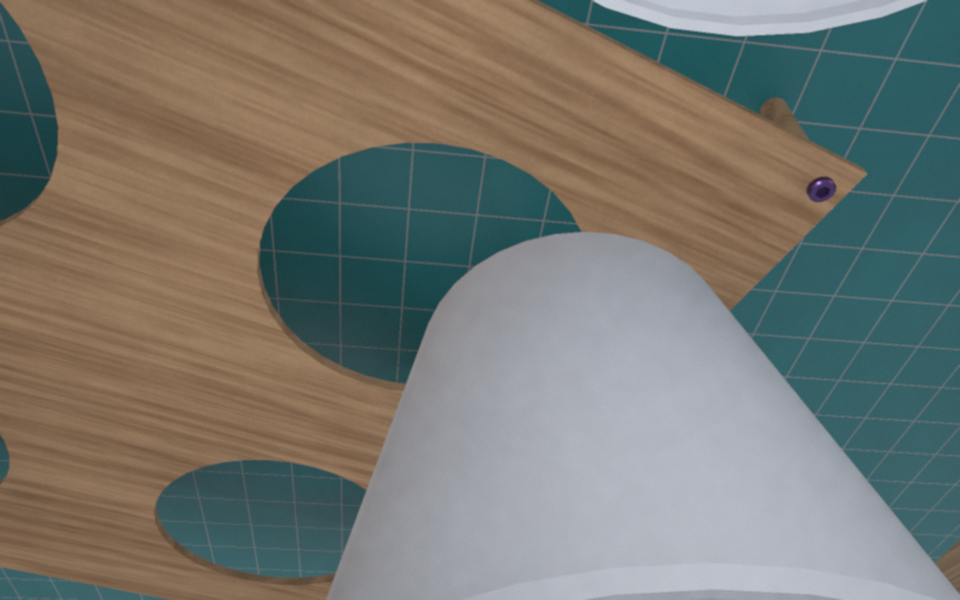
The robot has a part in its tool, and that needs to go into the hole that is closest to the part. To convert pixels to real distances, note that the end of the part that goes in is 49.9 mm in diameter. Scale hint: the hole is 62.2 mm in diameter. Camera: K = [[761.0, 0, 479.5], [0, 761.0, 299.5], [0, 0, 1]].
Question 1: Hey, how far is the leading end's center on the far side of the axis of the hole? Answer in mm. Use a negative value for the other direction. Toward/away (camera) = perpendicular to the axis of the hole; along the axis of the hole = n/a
-1.9
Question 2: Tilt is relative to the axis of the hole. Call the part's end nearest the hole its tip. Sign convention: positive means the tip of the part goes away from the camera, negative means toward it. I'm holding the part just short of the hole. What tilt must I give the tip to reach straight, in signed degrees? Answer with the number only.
-8.3
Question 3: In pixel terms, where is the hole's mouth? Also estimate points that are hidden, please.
(425, 286)
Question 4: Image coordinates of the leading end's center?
(573, 364)
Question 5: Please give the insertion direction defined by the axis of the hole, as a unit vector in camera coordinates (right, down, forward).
[-0.02, -0.68, 0.73]
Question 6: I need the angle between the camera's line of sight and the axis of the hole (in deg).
42.0°
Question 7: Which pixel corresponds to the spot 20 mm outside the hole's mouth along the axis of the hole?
(421, 365)
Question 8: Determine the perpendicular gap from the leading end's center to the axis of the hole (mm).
25.5 mm
